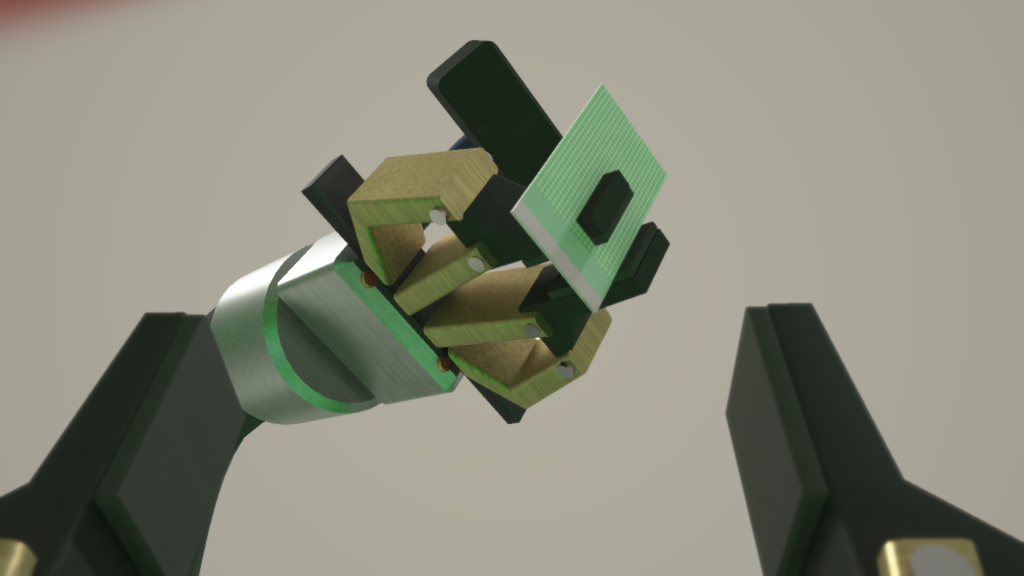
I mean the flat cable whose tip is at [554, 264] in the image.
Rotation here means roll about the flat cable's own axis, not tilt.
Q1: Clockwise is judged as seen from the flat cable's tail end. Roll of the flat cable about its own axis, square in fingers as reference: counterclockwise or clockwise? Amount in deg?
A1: clockwise, 2.0°
